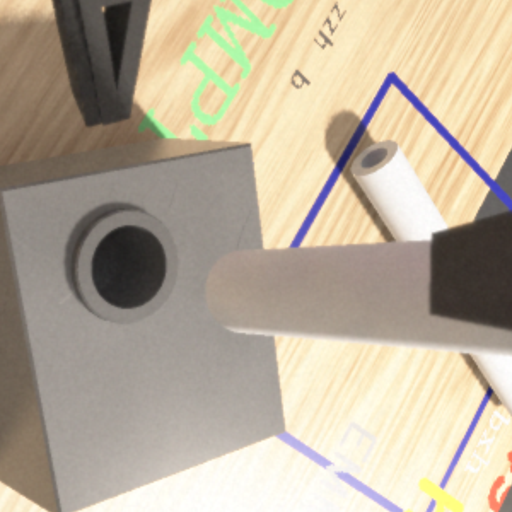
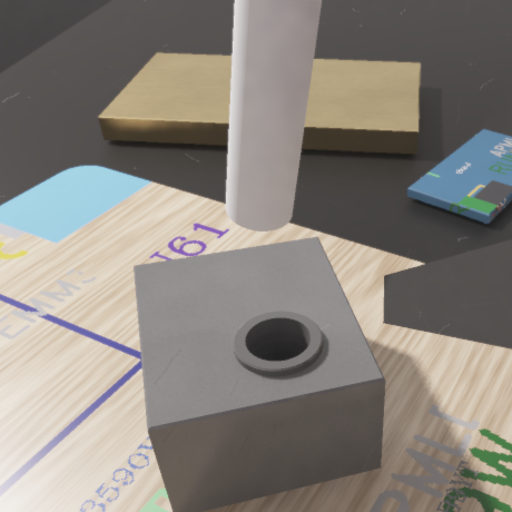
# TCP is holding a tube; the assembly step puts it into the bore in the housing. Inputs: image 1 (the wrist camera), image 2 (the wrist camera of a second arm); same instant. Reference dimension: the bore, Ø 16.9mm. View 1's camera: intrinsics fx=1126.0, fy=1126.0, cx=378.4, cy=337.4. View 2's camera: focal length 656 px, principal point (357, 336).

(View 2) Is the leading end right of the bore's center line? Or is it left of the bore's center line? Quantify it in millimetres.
left, 1 mm
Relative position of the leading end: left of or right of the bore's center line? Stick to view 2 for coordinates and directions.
left
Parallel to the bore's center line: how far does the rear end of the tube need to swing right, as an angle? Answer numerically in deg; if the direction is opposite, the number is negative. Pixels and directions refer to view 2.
-9
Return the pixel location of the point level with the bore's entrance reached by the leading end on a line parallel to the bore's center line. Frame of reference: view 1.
(135, 266)
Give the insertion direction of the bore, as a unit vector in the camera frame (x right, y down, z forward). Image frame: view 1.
[-0.66, -0.16, 0.74]
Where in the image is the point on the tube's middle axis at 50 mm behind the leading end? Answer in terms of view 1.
(397, 294)
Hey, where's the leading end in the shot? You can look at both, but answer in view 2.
(259, 209)
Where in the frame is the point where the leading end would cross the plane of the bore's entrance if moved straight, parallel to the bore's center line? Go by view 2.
(272, 339)
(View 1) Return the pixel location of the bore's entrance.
(129, 267)
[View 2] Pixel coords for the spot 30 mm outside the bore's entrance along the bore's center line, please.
(268, 240)
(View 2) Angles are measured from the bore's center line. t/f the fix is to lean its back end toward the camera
false
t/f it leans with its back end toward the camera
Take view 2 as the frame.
true
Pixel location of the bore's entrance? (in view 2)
(278, 338)
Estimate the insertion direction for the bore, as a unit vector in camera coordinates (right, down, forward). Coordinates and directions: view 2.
[-0.01, 0.75, 0.67]
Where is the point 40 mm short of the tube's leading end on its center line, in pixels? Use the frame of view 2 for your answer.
(275, 26)
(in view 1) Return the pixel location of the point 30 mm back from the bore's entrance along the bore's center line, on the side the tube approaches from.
(211, 286)
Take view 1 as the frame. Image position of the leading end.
(243, 291)
